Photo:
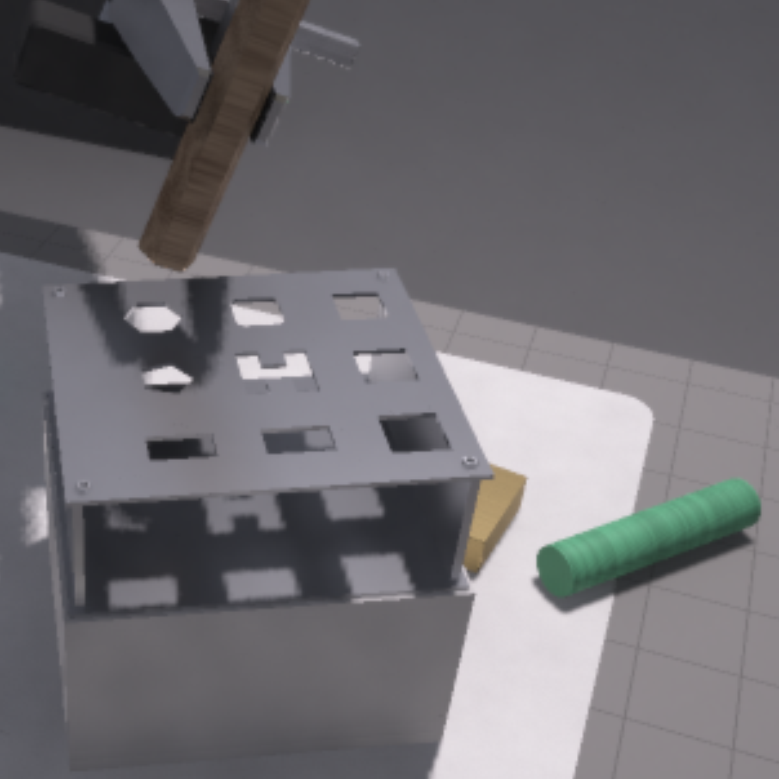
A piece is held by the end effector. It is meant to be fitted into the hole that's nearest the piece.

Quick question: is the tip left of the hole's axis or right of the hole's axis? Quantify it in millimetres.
right, 3 mm
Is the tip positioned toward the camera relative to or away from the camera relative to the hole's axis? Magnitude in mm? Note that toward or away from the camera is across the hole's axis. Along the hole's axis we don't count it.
away, 2 mm
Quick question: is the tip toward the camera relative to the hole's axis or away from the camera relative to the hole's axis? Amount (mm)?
away, 2 mm
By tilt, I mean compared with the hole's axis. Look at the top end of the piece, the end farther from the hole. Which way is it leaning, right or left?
Right
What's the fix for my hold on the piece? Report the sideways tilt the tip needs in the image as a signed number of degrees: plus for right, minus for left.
20.0°
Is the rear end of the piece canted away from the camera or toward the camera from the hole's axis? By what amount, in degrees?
away, 3.5°
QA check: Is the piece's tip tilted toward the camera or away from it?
The tip is tilted 3.5° toward the camera.
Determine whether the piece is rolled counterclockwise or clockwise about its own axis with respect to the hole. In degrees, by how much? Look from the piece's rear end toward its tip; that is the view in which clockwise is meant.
clockwise, 1.4°
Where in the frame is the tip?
(164,256)
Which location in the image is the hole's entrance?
(153,316)
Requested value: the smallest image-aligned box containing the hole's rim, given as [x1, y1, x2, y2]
[125, 302, 181, 331]
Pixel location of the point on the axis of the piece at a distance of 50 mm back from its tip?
(225,115)
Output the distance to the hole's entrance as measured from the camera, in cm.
46.1 cm
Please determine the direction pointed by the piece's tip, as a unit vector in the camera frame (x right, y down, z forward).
[-0.35, 0.75, 0.56]
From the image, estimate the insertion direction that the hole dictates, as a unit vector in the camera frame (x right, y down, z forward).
[-0.01, 0.76, 0.65]
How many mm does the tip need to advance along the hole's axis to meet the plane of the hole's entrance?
22 mm
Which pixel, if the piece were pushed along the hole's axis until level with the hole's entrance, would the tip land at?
(163,314)
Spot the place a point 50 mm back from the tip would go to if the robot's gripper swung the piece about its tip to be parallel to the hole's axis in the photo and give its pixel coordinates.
(168,108)
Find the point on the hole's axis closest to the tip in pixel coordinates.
(154,258)
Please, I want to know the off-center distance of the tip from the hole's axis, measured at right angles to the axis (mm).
4 mm
